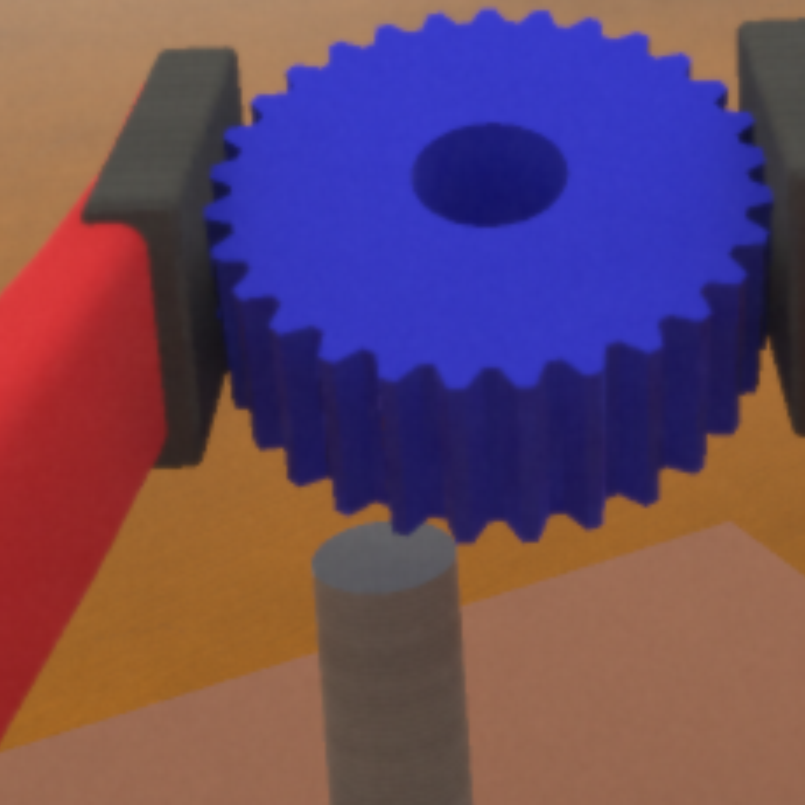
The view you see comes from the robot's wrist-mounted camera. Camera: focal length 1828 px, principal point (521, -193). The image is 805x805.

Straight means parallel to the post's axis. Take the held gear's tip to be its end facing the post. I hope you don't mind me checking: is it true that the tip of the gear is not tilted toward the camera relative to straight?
Yes
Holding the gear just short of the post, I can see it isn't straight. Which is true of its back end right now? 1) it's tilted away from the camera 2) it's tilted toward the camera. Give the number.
2
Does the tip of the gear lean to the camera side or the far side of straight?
It leans to the far side, by 24°.
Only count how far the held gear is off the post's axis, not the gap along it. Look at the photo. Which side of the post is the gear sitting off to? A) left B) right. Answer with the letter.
B
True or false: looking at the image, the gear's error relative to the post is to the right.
True
